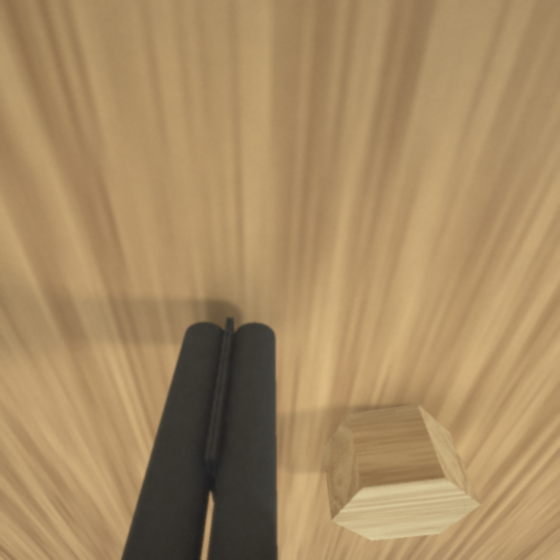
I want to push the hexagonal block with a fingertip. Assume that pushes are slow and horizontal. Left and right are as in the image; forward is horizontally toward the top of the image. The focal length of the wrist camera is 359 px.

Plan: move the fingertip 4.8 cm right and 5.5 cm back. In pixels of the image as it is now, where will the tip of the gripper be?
[378, 447]

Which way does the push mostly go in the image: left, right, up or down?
right

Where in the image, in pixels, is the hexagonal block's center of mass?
[393, 473]

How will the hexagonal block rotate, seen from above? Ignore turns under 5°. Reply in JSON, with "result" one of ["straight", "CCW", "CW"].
{"result": "straight"}

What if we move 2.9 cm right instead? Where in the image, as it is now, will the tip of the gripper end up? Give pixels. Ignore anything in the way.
[338, 339]
